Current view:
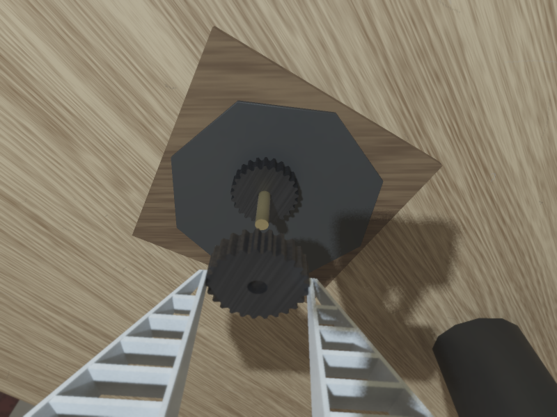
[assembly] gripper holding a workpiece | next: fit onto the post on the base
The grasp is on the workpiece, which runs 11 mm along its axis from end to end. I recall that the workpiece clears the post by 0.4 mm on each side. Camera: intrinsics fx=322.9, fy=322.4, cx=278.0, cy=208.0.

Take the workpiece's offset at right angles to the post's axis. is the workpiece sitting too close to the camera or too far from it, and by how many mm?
too close to the camera, 8 mm
